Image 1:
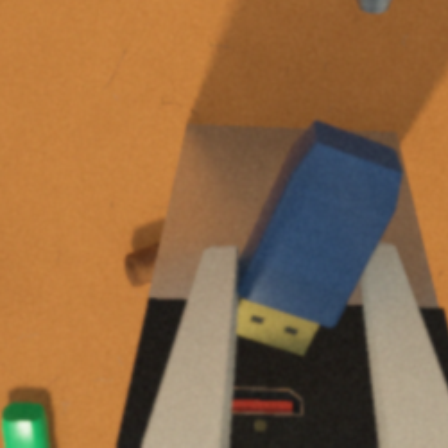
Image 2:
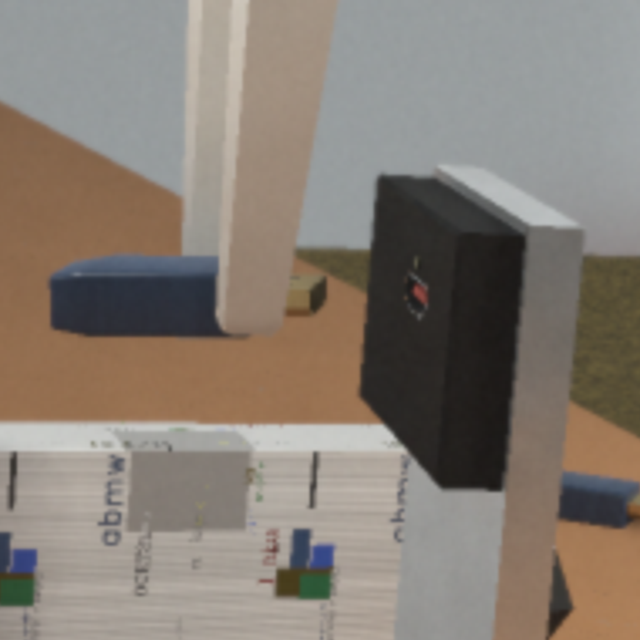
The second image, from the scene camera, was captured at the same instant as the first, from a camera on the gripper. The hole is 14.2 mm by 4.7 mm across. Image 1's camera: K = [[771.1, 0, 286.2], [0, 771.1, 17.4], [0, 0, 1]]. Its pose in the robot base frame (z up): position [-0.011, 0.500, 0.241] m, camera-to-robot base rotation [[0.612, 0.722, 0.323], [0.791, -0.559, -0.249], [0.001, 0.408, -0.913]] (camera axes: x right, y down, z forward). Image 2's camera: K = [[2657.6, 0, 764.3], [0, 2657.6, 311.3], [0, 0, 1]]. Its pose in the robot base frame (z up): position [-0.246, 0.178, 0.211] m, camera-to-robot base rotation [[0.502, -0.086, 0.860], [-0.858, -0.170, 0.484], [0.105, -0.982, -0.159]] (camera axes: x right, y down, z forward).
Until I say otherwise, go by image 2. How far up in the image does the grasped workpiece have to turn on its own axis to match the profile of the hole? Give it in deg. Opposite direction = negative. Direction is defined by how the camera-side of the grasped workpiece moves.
0.0
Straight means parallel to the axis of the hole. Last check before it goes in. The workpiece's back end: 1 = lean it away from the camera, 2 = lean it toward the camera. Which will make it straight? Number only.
2
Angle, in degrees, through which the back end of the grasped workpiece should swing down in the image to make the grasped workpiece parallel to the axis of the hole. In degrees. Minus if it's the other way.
-2.3
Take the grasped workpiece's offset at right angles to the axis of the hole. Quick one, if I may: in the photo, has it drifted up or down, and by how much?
Down, 0.9 mm
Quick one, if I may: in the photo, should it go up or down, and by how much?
Up, 0.9 mm
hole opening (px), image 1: (260, 401)
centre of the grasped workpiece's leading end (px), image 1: (264, 335)
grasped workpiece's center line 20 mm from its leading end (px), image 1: (310, 242)
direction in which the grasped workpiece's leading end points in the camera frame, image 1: [-0.38, 0.88, 0.28]
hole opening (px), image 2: (416, 295)
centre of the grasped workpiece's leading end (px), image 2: (319, 296)
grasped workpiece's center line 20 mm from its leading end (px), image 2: (188, 295)
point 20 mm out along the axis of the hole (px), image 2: (286, 289)
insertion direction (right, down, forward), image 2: [0.94, 0.04, 0.34]
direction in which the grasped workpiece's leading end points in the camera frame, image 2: [1.00, 0.01, -0.01]
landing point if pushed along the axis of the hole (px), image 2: (415, 301)
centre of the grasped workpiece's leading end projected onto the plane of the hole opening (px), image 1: (261, 396)
